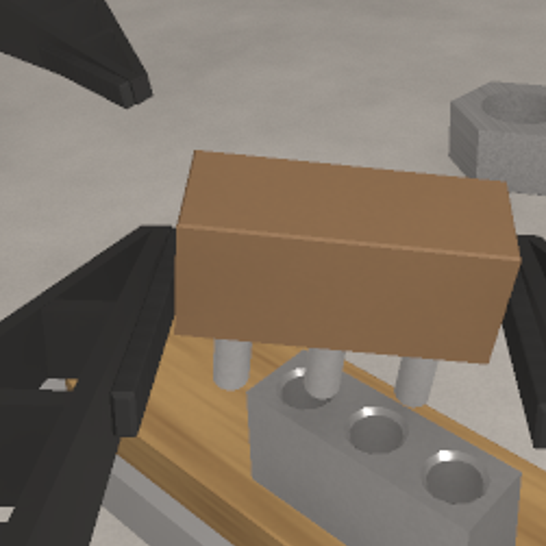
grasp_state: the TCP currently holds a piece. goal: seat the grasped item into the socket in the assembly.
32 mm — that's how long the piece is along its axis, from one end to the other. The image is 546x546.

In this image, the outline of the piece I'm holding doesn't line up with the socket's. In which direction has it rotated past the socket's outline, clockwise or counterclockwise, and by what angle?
Counterclockwise, 40°.
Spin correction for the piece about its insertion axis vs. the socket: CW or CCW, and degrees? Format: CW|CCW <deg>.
CW 40
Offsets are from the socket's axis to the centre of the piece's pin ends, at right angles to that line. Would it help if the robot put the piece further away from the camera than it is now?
No
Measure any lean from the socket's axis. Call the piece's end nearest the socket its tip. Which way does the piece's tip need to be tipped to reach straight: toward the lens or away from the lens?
Toward the lens, by 12°.
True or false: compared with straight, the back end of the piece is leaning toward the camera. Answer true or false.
true
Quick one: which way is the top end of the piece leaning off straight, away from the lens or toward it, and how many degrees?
Toward the lens, 12°
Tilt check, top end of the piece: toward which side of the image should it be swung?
Left
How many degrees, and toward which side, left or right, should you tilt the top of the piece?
7 degrees, left
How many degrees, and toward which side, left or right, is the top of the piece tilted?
7 degrees, right
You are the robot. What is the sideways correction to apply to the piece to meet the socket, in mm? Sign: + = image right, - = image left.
+7.0 mm
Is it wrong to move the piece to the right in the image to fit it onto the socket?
No
